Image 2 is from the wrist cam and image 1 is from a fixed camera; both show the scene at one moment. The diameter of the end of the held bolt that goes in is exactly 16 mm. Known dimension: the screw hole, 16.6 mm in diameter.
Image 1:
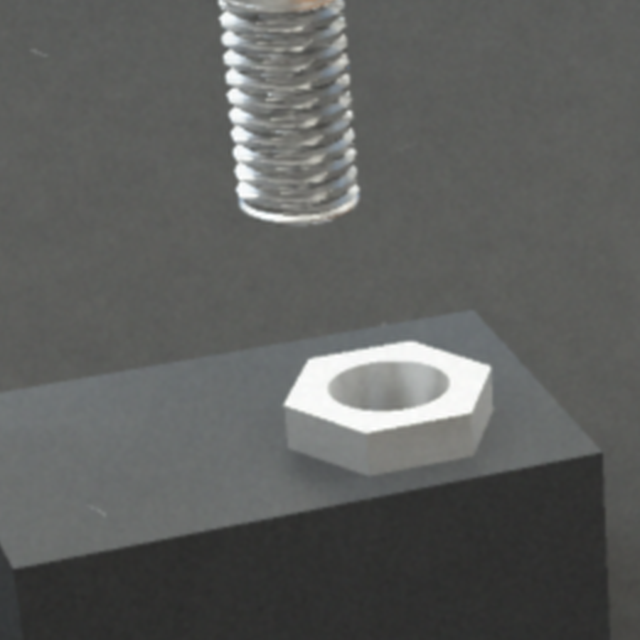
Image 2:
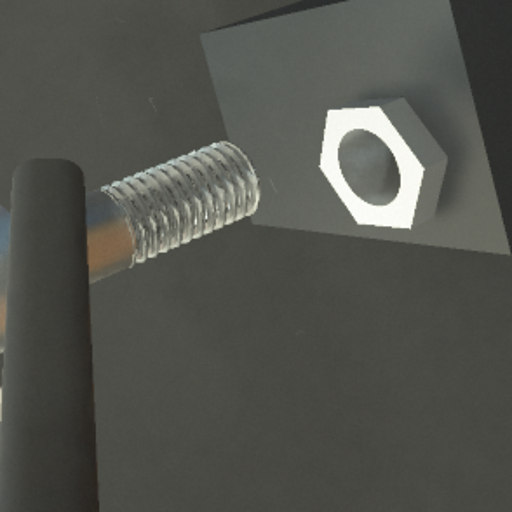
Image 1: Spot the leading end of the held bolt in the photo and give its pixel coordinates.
(299,204)

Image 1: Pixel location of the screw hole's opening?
(388,385)

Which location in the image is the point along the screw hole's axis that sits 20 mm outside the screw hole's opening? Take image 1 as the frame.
(378,248)

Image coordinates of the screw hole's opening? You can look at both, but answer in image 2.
(368,167)

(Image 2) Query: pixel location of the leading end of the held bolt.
(236,177)

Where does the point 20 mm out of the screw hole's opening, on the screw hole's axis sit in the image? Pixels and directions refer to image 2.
(292,201)

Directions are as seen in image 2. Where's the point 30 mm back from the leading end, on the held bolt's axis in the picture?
(109,229)

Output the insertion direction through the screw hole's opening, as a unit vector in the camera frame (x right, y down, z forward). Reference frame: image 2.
[0.87, -0.31, 0.38]

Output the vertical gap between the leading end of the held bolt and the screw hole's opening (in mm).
25.2 mm

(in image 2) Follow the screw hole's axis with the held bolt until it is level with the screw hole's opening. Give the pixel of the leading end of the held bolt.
(331,137)

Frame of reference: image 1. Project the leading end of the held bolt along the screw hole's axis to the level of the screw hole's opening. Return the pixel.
(314,377)

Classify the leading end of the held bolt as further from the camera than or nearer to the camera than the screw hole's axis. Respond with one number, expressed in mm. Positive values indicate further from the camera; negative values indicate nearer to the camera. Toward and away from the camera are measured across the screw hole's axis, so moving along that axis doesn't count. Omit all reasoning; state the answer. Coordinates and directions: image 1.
4.0

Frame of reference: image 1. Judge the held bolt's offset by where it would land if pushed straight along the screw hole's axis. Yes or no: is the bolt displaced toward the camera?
No

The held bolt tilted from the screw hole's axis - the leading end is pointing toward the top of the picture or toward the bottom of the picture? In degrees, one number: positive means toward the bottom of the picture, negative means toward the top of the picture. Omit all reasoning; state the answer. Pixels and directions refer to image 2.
0
